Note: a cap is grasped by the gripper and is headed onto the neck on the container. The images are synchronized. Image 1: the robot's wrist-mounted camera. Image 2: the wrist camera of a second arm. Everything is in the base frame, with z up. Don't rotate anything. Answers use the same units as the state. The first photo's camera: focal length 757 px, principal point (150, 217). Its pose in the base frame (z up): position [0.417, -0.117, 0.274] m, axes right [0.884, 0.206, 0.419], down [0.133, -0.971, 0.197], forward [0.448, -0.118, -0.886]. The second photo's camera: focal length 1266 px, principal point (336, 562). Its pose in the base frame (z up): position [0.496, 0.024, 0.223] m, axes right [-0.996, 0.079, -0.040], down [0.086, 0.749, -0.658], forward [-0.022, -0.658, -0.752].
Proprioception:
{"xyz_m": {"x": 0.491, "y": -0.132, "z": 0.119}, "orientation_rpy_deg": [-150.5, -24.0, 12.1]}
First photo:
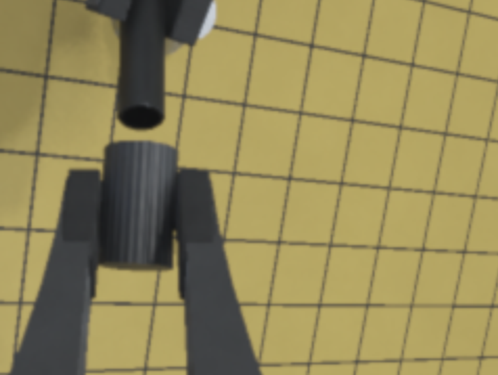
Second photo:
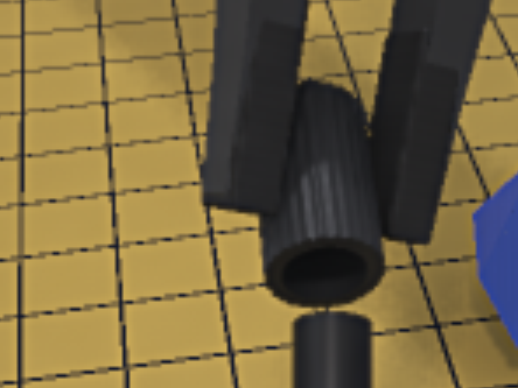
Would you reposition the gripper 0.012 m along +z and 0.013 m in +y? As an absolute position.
{"x": 0.491, "y": -0.119, "z": 0.131}
